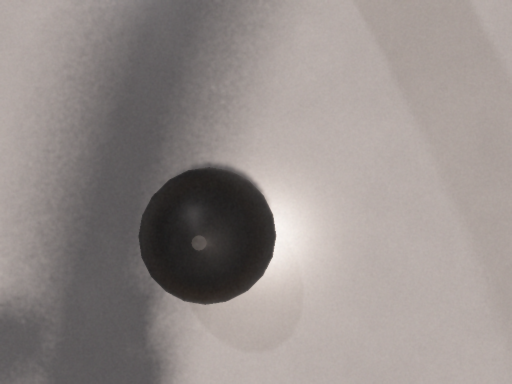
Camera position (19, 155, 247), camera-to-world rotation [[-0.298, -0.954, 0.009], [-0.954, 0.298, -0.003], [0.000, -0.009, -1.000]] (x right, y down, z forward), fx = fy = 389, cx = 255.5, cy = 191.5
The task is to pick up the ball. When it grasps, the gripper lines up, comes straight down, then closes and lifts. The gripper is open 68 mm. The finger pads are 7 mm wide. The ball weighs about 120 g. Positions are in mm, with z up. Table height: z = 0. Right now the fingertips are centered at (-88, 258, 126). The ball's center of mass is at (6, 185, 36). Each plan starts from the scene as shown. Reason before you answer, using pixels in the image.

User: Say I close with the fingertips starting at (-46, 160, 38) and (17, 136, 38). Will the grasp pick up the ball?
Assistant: Open fingertips: (282, 314) and (289, 187)
Their height above the table: 38 mm
Way in: clear.
Between the pads: nothing. They close 2 mm to the side of it.
Answer: No

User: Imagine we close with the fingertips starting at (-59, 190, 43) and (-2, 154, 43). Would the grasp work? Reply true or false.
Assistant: Open fingertips: (235, 358) and (268, 232)
Their height above the table: 43 mm
Way in: a finger hits the ball at (263, 233).
Answer: false
